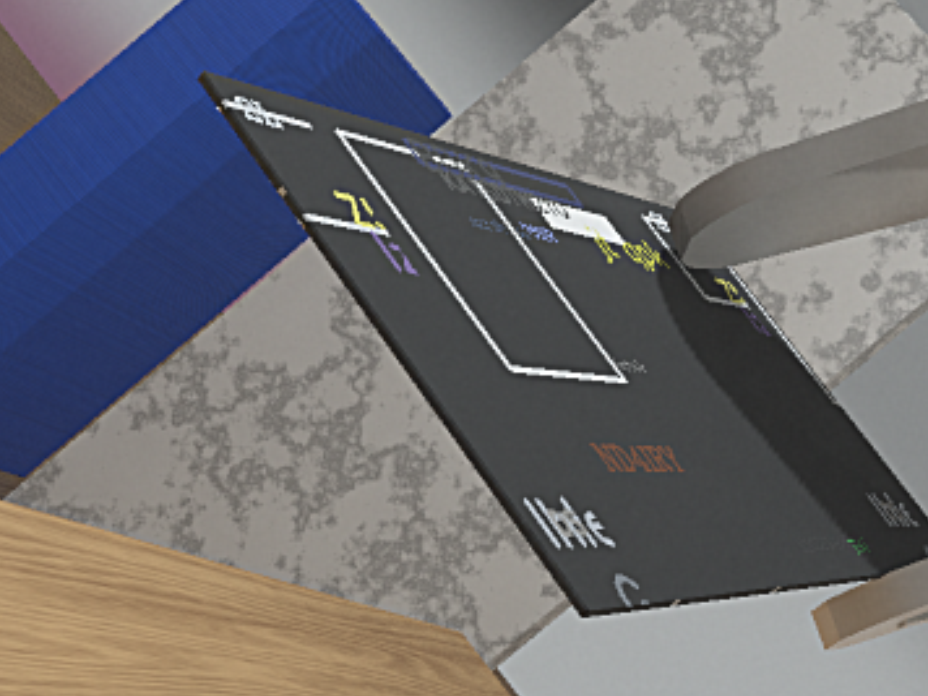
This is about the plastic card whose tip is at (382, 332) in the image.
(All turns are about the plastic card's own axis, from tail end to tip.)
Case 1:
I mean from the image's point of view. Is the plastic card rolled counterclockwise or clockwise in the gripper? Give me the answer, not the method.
counterclockwise
